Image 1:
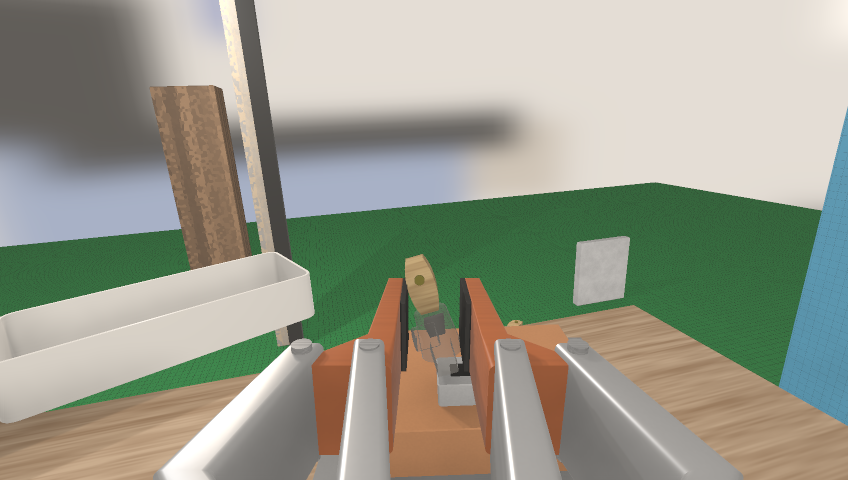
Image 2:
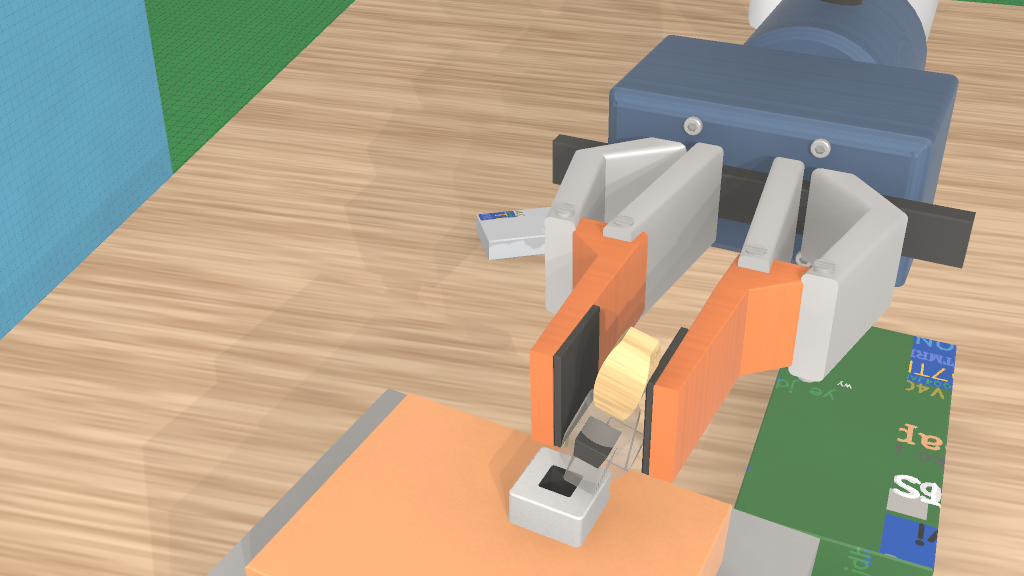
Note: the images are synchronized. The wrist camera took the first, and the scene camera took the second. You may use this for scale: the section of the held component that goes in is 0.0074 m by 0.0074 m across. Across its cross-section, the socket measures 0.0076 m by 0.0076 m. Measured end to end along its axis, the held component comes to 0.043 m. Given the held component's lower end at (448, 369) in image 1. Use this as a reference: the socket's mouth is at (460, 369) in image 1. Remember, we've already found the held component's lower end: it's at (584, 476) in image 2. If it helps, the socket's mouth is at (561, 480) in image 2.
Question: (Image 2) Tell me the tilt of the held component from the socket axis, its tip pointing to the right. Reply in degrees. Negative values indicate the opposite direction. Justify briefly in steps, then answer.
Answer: Tip at (584, 476)
30 mm back along its center line: (622, 384)
If it were straight, that would be at (593, 364)
The difference has a component of 29.8 px to the right
At about 5.07 px/mm, that's 29.8 / 5.07 = 5.9 mm
Its top leans asin(5.9 / 30) = 11° that way, so its tip points to the left
Final answer: -11

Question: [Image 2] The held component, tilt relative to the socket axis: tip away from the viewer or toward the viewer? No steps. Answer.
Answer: away

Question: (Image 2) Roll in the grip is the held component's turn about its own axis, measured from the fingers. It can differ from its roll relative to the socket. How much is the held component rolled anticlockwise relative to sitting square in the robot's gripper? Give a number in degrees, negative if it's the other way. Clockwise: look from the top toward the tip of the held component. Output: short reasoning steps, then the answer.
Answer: Across its tip, its midline runs from (569, 467) to (599, 484)
Square in the fingers, that would run from (569, 467) to (599, 484)
So it's rolled about 0°
Final answer: 0

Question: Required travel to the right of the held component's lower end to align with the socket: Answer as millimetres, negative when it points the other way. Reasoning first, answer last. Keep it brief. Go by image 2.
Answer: Tip at (584, 476), socket at (561, 480)
Gap along the axis ≈ 1.8 mm
Pushed straight in, it lands at (584, 482)
Its miss has a component of 23.1 px to the right
Scale that way ≈ 4.64 px/mm
Offset = 23.1 / 4.64 = 5.0 mm
Final answer: -5.0

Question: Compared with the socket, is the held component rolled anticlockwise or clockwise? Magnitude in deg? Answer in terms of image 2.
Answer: 1° anticlockwise
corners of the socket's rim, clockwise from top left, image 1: (449, 364), (469, 363), (472, 375), (450, 376)
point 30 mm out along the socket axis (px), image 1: (458, 293)
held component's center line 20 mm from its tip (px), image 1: (432, 318)
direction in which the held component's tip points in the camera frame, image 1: [0.28, 0.94, 0.21]
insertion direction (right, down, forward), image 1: [0.04, 0.96, 0.29]
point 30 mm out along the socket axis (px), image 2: (568, 370)
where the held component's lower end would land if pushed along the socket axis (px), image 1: (448, 373)

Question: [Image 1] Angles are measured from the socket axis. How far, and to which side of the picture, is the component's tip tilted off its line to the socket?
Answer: 14° to the right

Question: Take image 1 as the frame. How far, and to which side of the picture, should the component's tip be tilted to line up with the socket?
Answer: 14° to the left
